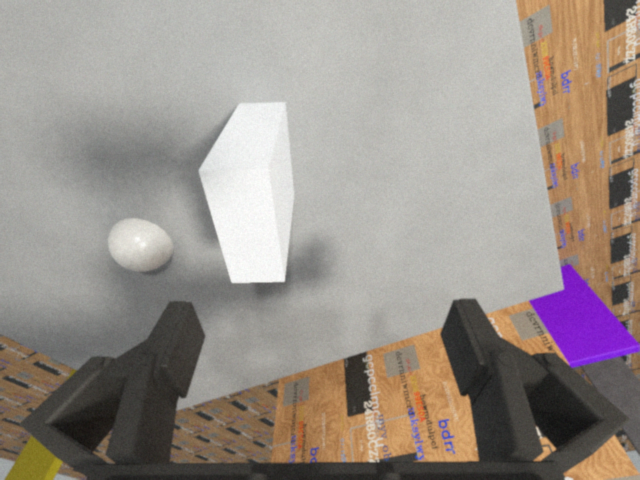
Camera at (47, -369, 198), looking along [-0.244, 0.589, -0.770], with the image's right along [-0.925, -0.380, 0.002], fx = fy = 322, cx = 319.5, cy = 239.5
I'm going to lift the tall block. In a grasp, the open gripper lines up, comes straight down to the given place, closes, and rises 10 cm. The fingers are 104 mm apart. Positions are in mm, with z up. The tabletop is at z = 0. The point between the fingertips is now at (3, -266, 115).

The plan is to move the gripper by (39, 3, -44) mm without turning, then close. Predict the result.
It's held firmly, and lifts cleanly.
